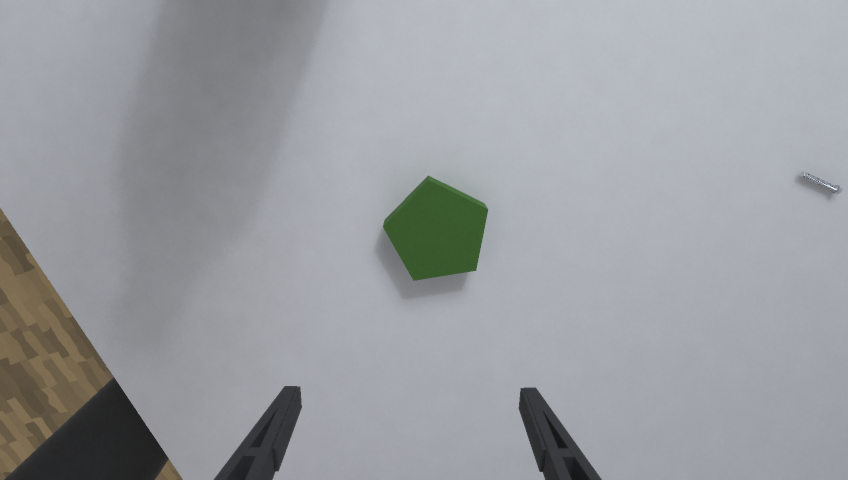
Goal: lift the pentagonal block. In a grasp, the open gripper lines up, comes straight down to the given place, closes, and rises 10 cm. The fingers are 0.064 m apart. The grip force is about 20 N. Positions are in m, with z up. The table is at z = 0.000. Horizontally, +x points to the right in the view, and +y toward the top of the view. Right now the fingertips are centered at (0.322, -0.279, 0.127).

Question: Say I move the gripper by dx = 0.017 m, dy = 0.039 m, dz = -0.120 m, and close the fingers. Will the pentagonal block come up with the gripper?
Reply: No.
